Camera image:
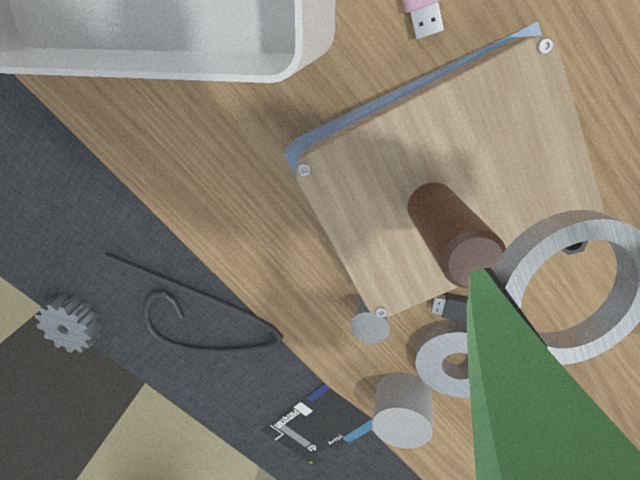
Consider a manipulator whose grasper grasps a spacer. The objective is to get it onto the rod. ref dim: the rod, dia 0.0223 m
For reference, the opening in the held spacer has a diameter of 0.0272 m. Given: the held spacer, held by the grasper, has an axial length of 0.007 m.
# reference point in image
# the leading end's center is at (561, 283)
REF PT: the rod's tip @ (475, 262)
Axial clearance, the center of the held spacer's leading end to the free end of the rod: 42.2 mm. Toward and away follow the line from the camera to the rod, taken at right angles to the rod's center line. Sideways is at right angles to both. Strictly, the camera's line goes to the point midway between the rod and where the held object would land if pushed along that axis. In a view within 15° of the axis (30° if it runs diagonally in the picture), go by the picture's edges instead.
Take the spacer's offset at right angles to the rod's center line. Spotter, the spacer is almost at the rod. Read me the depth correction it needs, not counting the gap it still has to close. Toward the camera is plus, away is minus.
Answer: -8.6 mm
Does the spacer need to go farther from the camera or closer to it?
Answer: Farther from the camera, by 8.6 mm.
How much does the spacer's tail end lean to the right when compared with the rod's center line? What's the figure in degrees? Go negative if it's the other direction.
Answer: +5
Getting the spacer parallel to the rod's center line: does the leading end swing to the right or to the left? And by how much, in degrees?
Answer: right, 5°
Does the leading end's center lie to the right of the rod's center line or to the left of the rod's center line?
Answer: right
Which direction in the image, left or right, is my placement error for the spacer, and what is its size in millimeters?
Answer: Right, 13.1 mm
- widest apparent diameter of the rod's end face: 56 px
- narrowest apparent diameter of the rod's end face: 47 px
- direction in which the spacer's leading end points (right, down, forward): [-0.11, -0.36, 0.92]
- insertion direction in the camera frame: [0.00, -0.38, 0.92]
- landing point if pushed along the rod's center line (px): (492, 219)
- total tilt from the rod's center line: 6°
